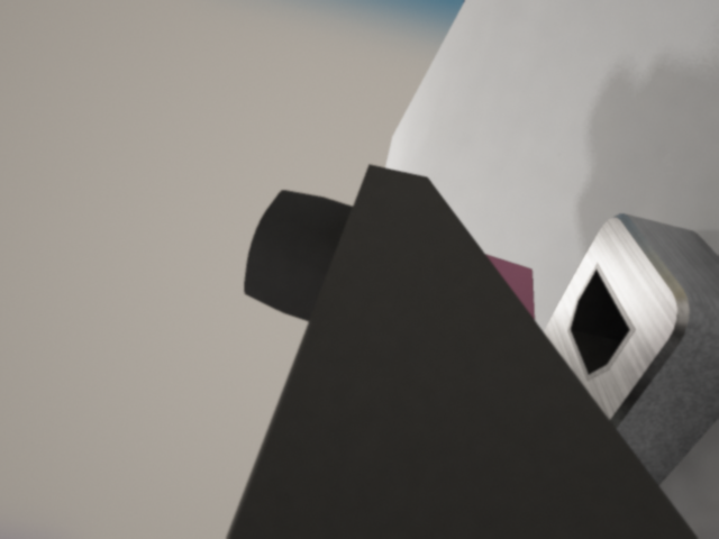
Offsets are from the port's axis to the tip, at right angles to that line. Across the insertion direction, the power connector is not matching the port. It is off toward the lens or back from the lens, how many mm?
Toward the lens, 1 mm.

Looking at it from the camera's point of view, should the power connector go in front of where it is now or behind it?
behind

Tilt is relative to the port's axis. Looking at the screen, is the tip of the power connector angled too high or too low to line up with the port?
Too low

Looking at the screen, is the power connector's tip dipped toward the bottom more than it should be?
Yes

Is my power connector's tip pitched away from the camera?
No.

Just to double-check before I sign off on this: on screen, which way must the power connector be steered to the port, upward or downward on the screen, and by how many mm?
Upward, 2 mm
